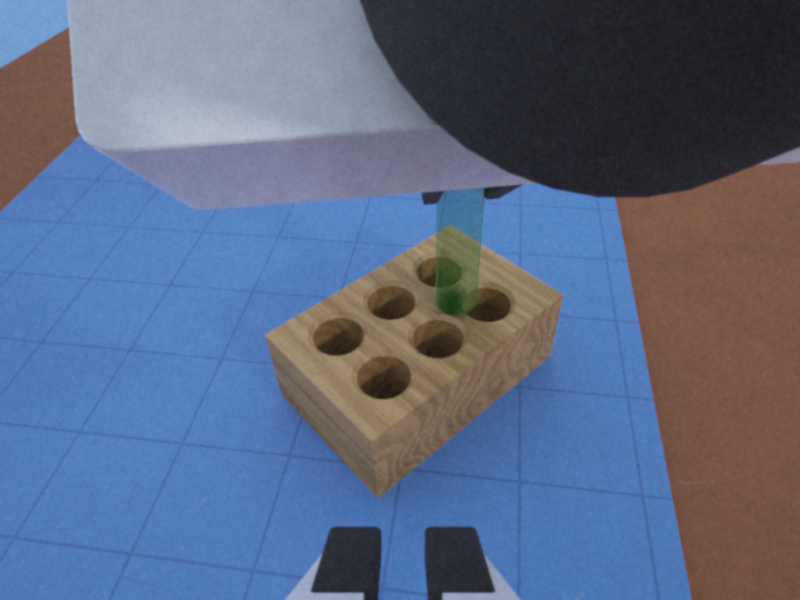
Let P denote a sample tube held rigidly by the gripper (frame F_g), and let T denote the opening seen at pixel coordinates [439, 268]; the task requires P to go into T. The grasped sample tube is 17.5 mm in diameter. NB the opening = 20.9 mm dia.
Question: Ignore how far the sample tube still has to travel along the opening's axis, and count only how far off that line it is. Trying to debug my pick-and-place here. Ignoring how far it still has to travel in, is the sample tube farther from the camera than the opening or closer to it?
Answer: Closer
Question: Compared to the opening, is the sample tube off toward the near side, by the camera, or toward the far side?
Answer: Toward the near side, 21.3 mm.
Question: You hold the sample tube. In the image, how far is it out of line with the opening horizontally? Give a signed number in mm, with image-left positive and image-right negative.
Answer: -7.7 mm
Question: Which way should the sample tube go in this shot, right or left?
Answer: It should go left.
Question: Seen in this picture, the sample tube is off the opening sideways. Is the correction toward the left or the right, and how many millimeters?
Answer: Toward the left, 7.7 mm
